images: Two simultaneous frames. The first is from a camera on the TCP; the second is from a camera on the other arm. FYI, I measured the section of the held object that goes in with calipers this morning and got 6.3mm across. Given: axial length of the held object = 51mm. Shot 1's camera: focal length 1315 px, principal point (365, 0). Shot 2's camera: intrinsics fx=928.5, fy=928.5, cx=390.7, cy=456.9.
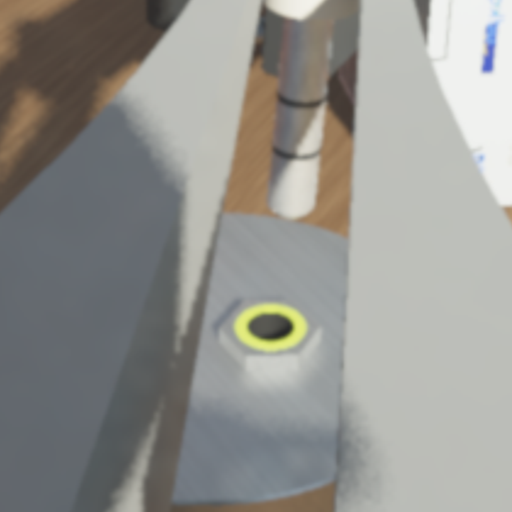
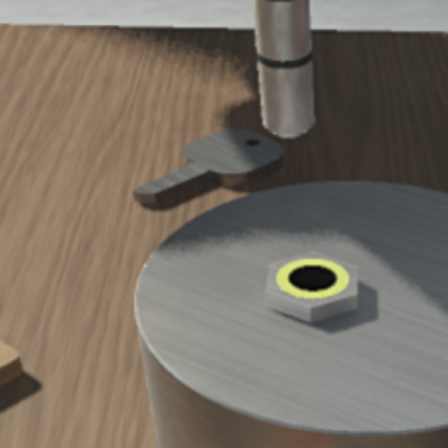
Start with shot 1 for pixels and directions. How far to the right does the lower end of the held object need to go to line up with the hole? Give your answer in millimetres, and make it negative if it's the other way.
-2
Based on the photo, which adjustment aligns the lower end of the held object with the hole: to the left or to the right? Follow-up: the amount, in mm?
2 mm left
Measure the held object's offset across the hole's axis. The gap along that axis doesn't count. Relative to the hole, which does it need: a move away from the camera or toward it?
away
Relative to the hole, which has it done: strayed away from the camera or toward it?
toward
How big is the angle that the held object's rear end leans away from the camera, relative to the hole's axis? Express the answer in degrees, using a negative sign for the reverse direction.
+3
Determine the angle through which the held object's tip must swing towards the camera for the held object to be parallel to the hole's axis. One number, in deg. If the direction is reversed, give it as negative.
-3
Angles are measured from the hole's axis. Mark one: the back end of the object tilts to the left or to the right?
right
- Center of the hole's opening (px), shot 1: (270, 326)
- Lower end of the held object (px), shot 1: (289, 209)
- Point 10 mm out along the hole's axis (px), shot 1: (272, 268)
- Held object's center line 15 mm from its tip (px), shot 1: (299, 108)
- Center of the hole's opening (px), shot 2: (312, 278)
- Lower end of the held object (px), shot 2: (289, 128)
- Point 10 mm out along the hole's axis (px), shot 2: (311, 213)
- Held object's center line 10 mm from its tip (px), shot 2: (284, 48)
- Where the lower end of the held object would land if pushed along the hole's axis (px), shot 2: (293, 274)
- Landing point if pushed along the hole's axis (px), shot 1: (285, 336)
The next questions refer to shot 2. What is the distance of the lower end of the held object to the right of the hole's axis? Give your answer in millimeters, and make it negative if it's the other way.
-3
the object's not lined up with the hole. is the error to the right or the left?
to the left
